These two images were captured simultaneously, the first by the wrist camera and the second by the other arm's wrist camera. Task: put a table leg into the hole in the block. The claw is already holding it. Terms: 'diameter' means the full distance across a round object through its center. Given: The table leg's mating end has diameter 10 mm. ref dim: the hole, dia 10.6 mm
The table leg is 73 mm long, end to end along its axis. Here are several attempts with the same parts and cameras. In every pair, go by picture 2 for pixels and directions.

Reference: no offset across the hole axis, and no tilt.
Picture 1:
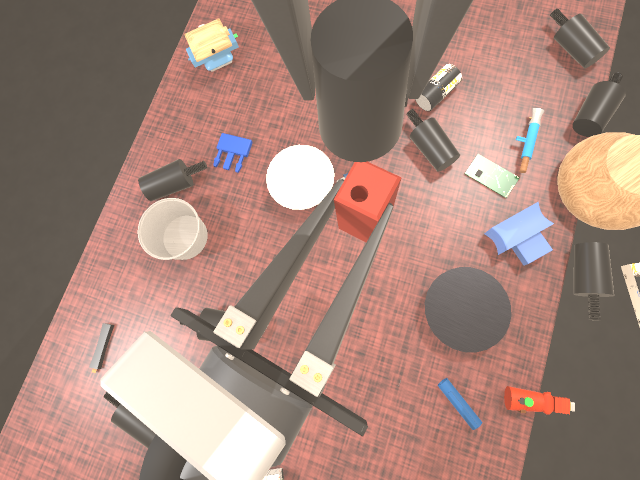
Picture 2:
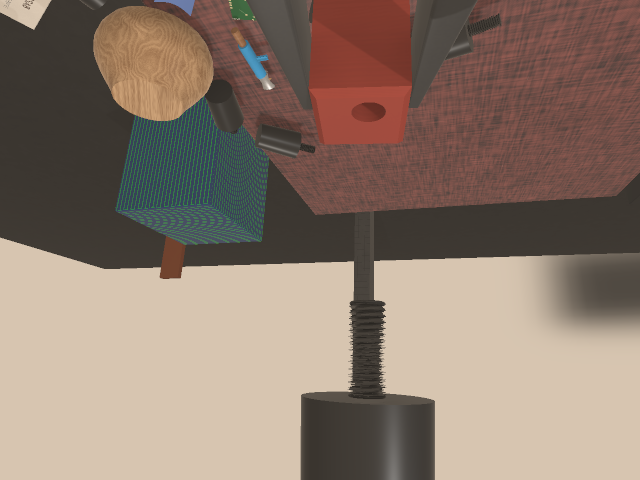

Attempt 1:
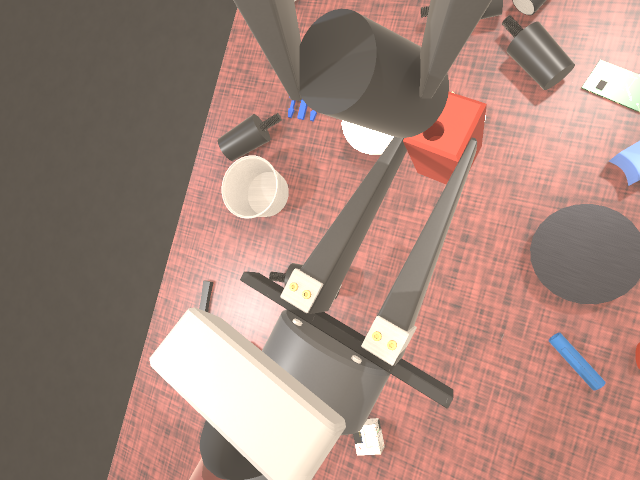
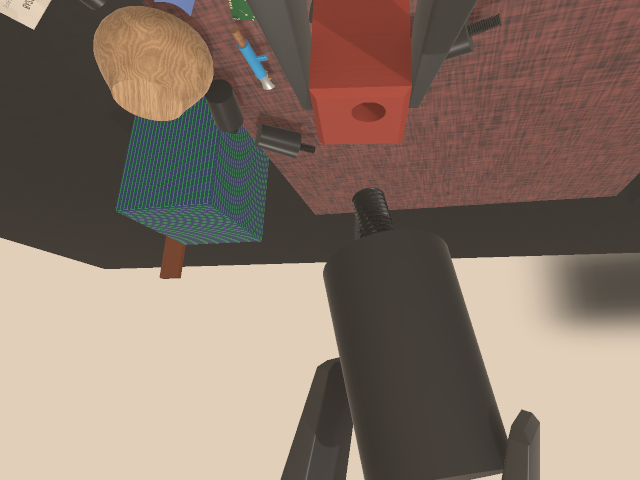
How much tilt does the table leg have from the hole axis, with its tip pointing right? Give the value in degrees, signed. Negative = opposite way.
-11
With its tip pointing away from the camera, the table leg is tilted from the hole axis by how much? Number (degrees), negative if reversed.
18
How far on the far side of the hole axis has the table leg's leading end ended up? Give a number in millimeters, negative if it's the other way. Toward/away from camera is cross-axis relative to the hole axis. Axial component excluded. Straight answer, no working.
2.4
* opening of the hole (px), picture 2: [368, 112]
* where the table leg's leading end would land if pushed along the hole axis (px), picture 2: [368, 117]
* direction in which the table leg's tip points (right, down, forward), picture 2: [-0.14, -0.81, 0.57]

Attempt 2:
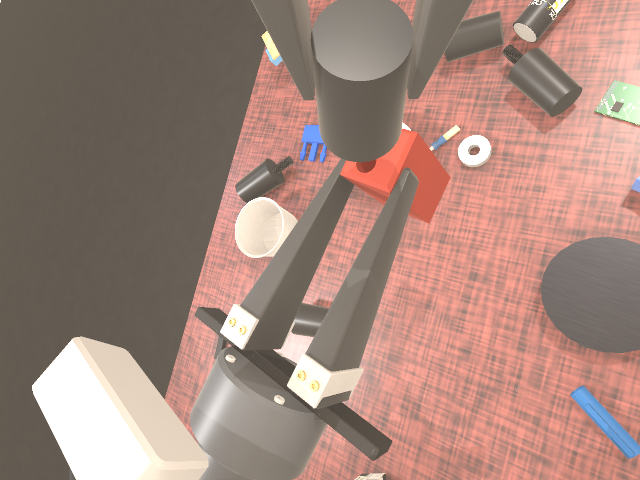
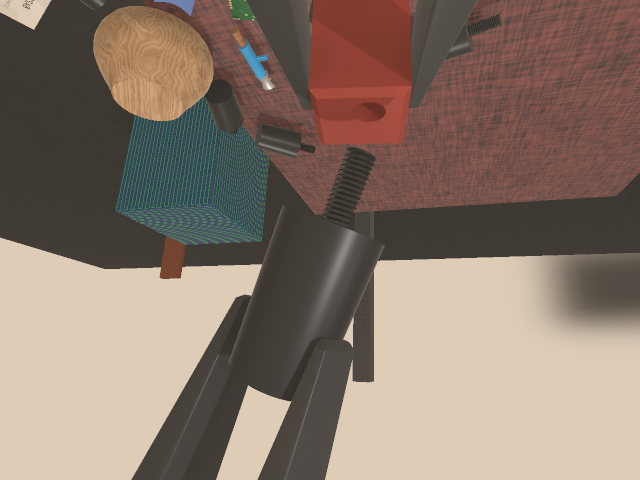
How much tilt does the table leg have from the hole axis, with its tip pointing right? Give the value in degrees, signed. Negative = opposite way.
21
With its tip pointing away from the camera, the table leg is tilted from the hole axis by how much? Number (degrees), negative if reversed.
-14
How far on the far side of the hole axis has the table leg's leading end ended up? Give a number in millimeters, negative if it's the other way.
1.9
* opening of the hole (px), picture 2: [368, 112]
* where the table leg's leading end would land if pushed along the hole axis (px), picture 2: [362, 116]
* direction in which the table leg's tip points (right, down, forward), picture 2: [0.37, -0.93, 0.01]

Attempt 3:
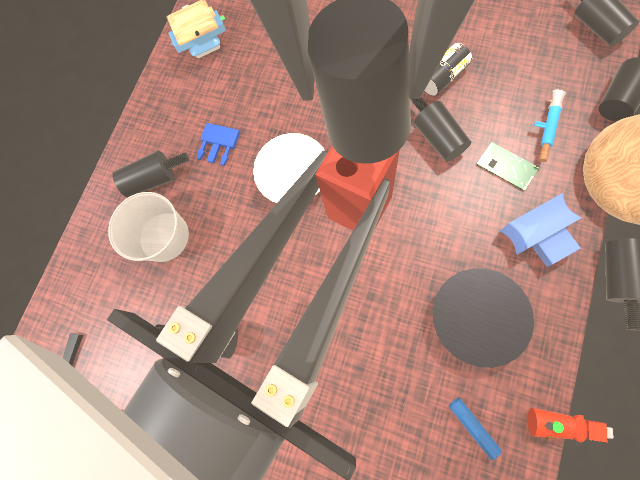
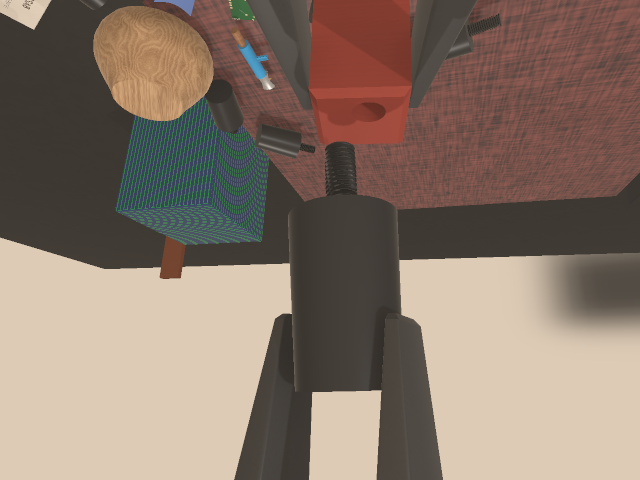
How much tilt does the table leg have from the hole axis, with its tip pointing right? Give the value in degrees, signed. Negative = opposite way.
-4
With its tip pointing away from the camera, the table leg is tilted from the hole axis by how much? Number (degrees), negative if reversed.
2
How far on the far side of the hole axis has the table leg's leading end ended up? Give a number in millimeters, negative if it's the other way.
8.1
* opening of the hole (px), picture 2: [368, 112]
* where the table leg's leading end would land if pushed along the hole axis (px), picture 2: [340, 126]
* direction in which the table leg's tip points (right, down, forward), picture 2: [-0.02, -0.94, 0.33]
